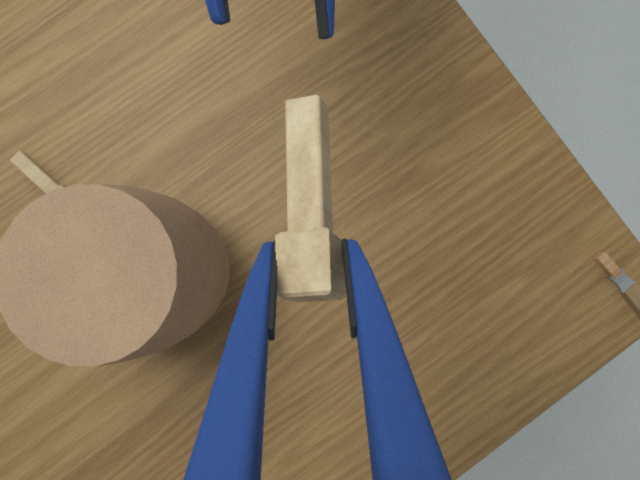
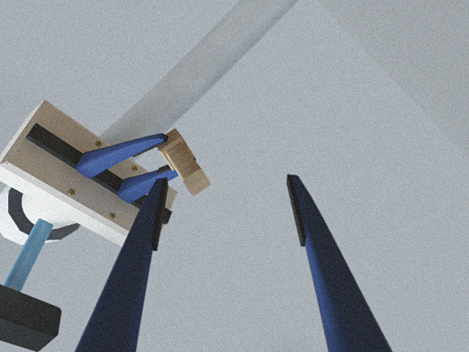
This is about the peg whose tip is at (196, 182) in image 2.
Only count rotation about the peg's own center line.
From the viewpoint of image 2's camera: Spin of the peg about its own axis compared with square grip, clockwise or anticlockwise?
Clockwise
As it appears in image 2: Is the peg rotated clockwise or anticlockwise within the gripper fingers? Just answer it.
Clockwise
